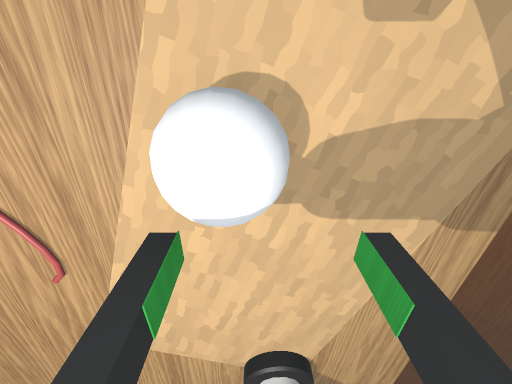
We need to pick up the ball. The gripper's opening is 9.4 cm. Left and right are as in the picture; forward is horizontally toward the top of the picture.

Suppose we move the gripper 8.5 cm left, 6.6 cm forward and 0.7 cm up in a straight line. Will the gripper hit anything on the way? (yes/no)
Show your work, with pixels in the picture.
Path of the gripper's tip: [270, 245] to [42, 120]
Height above the table: 6.0 cm to 6.8 cm
After 6.4 cm, a finger hits the ball at [265, 179].
Answer: yes
